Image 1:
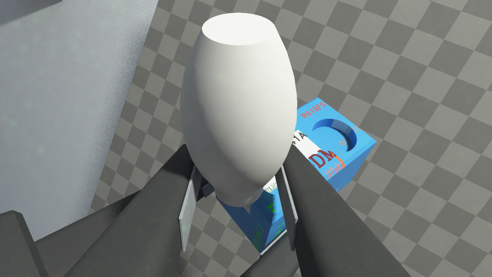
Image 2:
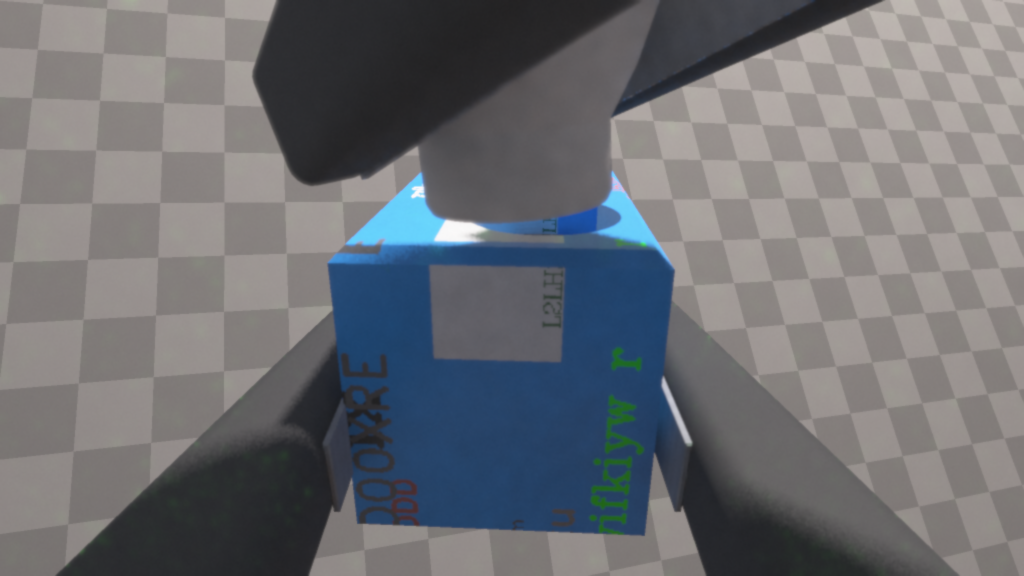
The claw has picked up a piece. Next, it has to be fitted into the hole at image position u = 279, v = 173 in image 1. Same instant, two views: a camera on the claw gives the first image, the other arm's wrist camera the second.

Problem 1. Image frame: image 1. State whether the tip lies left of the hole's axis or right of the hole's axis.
left
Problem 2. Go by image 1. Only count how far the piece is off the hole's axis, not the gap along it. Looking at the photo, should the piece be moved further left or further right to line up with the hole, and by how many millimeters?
Further right, 16 mm
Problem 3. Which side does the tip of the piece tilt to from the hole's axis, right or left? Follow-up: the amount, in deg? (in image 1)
3.0 degrees right
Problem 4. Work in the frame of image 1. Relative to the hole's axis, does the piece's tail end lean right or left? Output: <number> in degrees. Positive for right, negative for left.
-3.0
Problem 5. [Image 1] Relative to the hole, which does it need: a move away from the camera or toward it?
away
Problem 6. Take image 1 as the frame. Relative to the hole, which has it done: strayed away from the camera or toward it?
toward
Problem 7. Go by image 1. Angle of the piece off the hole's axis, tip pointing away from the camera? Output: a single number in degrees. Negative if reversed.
-4.6
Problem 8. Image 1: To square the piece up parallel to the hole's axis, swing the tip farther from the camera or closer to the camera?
farther
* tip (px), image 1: [238, 186]
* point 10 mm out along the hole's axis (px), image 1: [282, 160]
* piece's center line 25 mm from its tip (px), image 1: [238, 142]
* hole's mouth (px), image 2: [542, 213]
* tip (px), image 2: [519, 202]
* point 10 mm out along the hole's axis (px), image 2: [544, 141]
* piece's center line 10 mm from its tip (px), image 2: [511, 102]
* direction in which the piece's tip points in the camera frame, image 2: [0.09, 0.94, 0.33]
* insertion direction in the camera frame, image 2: [0.00, 0.93, 0.36]
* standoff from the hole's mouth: 6 mm
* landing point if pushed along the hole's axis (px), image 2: [518, 260]
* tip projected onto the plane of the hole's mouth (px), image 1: [238, 194]
